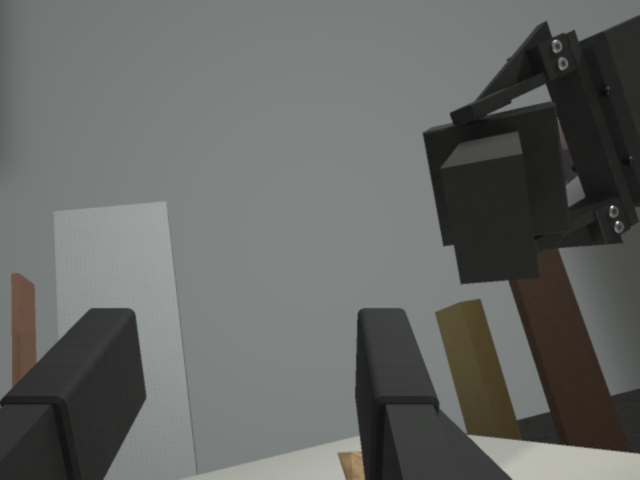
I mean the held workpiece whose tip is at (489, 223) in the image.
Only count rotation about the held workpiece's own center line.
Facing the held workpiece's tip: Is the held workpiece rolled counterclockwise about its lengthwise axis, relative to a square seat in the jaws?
No

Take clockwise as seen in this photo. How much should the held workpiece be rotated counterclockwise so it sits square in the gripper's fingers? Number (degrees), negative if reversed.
11.1
